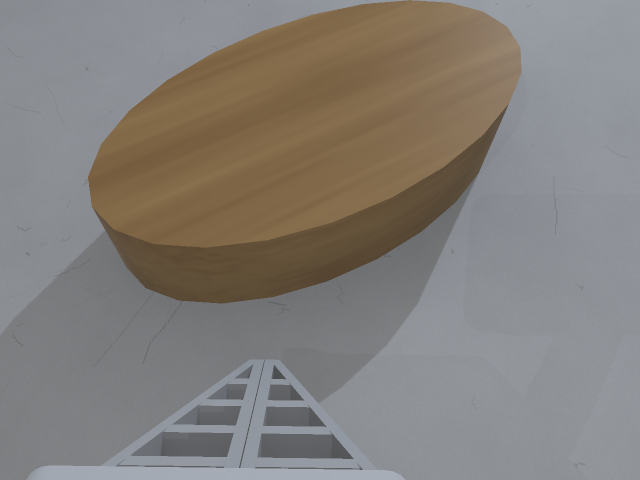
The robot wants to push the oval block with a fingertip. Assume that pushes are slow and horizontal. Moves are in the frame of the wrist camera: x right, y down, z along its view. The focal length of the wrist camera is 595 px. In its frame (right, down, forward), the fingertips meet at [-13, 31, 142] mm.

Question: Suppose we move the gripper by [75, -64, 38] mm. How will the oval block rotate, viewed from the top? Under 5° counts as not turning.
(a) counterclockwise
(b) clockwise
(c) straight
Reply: c
